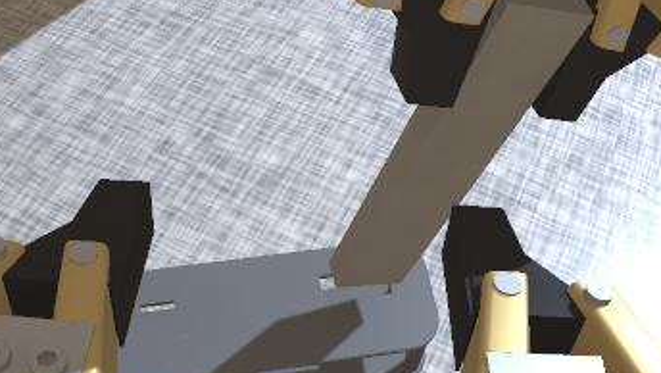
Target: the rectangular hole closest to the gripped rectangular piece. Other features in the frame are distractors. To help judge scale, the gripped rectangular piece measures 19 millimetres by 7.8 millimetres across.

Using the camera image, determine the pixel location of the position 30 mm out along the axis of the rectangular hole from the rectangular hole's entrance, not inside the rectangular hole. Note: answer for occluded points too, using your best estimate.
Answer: [363, 227]
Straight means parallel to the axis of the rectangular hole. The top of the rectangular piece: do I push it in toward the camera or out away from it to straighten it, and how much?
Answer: In toward the camera, 4 degrees
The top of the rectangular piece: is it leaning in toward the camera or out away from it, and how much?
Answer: Out away from the camera, 4 degrees
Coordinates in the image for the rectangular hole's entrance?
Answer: [355, 284]
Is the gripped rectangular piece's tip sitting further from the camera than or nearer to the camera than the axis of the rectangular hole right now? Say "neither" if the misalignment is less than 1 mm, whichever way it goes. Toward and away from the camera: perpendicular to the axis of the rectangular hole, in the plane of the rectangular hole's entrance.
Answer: nearer
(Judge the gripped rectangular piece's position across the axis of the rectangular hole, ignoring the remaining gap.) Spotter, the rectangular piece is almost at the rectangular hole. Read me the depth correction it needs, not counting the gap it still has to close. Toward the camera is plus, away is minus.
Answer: -3.9 mm
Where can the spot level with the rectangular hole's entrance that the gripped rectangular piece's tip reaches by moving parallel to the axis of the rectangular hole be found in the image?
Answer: [361, 297]
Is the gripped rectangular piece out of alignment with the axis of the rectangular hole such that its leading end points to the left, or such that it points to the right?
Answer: left
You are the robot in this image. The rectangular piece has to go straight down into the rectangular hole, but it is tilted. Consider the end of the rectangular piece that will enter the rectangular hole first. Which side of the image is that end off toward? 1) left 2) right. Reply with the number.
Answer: 1
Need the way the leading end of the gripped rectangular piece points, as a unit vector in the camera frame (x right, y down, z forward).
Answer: [-0.28, 0.50, 0.82]
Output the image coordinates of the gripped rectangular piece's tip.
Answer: [365, 272]
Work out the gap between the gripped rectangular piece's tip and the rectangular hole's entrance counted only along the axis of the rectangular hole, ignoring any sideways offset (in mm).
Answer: 14.2
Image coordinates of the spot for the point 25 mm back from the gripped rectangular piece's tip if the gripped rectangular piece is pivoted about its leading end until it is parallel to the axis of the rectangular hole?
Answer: [373, 221]
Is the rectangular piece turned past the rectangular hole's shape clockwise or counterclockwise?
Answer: counterclockwise
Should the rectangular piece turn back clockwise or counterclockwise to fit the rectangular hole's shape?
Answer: clockwise
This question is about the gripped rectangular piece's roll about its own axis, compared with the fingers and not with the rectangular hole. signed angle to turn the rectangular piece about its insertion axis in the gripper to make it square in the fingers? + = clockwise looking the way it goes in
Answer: +4°
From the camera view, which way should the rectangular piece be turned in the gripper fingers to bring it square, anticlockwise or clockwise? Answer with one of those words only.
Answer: clockwise
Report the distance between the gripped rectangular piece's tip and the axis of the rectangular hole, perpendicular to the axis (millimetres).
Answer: 4.5
